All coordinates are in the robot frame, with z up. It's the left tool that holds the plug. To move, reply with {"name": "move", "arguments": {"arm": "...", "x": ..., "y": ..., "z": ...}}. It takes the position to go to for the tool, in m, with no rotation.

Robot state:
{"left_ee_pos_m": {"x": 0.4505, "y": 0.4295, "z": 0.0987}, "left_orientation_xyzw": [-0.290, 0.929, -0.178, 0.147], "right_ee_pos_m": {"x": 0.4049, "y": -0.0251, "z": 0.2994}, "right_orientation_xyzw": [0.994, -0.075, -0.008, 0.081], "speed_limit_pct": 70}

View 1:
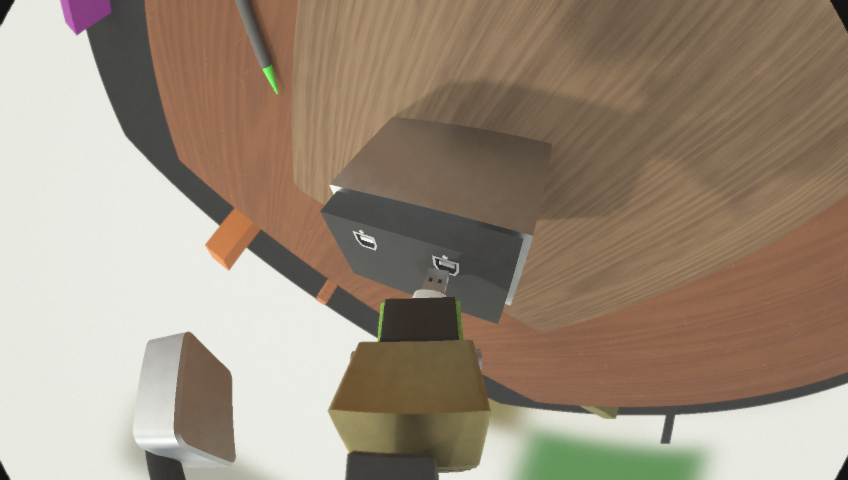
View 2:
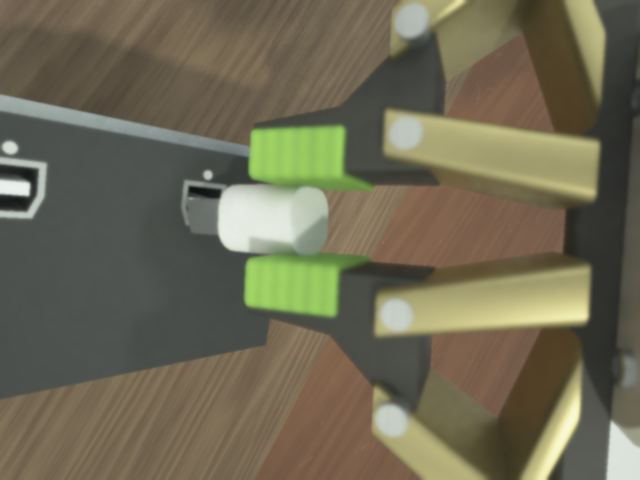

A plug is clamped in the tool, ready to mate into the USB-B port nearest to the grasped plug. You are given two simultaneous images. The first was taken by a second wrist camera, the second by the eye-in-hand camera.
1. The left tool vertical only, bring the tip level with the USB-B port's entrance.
{"name": "move", "arguments": {"arm": "left", "x": 0.4505, "y": 0.4295, "z": 0.0955}}
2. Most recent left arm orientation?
[-0.290, 0.929, -0.178, 0.147]
